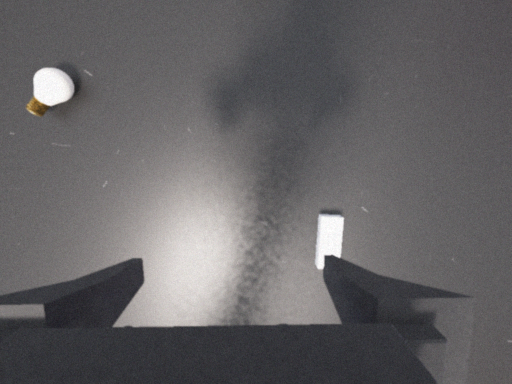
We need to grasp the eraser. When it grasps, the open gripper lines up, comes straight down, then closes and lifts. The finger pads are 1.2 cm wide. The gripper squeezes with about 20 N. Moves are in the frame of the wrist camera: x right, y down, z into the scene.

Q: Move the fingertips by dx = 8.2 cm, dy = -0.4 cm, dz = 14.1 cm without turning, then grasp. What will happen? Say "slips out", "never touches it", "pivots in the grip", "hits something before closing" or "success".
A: success

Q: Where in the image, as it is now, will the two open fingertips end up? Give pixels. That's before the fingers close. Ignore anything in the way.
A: (289, 222) and (369, 220)

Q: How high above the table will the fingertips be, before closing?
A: 0.6 cm

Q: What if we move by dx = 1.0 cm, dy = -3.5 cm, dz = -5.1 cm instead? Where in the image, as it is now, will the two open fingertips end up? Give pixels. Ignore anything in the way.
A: (92, 188) and (419, 180)

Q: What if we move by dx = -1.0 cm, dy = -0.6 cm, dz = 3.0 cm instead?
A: (148, 242) and (290, 239)
